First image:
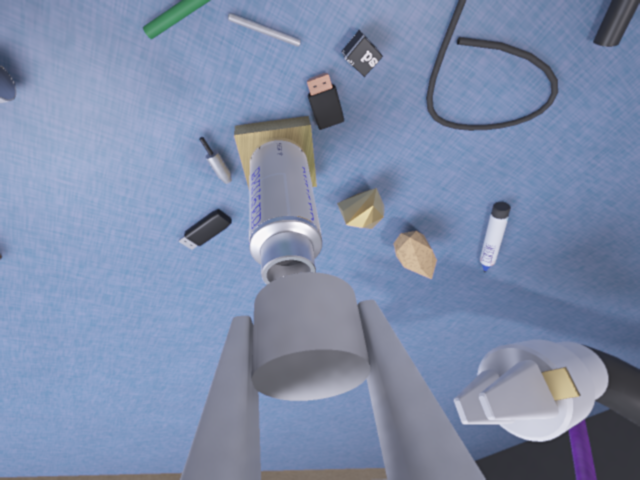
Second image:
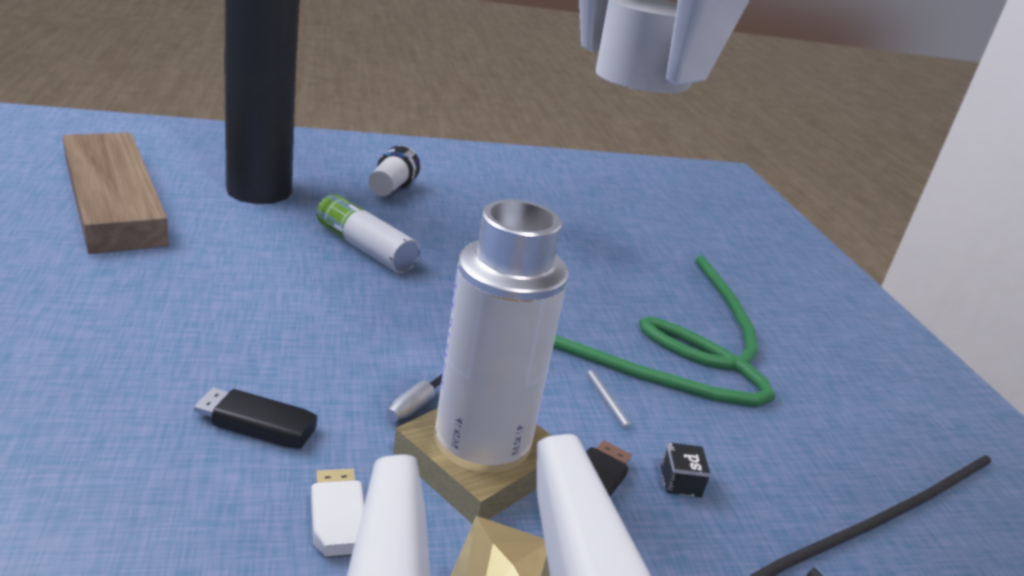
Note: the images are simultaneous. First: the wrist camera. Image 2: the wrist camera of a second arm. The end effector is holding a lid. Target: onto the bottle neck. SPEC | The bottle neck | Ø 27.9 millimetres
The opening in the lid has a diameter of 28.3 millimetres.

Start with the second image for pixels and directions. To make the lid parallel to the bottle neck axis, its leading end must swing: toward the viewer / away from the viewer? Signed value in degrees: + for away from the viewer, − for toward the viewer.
+1
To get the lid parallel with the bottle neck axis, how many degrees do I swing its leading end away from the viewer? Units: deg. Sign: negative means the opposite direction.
+1
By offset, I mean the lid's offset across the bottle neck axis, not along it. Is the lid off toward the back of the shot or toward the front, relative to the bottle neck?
Toward the back
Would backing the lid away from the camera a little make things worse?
Yes
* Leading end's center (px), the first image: [305, 303]
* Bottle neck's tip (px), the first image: [289, 274]
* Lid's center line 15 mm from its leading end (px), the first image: [309, 345]
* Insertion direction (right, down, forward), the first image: [-0.13, -0.71, 0.69]
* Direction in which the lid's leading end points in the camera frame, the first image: [-0.10, -0.71, 0.69]
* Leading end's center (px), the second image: [642, 79]
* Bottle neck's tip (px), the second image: [522, 215]
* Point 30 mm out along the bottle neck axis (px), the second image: [537, 134]
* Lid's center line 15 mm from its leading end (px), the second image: [651, 35]
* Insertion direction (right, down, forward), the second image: [-0.15, 0.86, 0.49]
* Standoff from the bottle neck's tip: 47 mm
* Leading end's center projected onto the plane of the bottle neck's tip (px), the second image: [613, 201]
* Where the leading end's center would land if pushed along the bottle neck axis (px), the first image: [293, 210]
